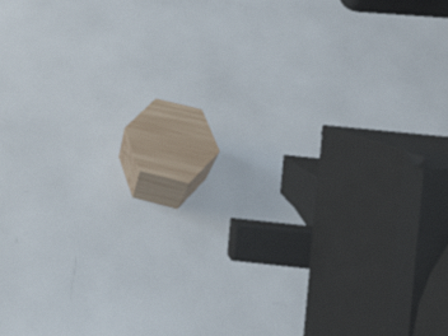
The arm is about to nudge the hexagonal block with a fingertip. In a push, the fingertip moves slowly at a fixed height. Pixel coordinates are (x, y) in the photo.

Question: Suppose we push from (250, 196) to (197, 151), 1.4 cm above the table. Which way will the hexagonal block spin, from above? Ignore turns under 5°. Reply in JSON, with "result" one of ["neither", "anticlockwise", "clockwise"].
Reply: {"result": "anticlockwise"}
